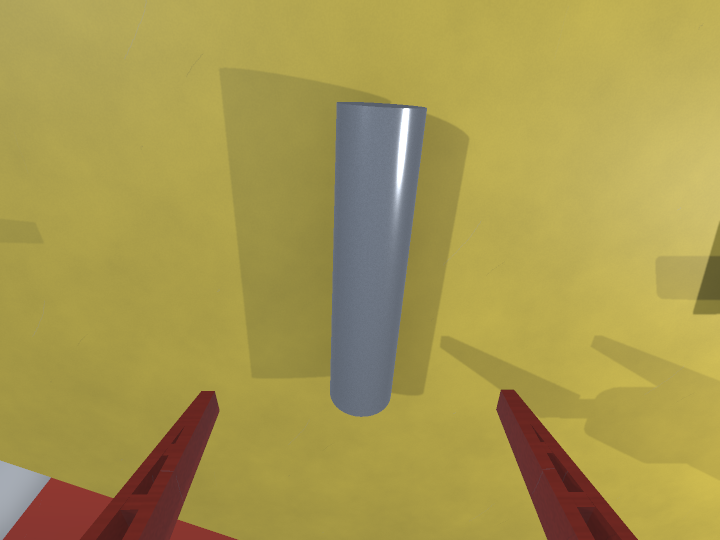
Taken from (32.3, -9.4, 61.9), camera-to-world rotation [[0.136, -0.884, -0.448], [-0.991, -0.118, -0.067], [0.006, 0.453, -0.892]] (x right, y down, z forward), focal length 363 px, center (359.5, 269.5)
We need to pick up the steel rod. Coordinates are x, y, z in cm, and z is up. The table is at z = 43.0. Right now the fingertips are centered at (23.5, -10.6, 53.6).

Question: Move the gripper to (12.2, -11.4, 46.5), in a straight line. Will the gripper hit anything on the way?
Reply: No

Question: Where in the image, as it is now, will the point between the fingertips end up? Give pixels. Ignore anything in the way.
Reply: (345, 444)
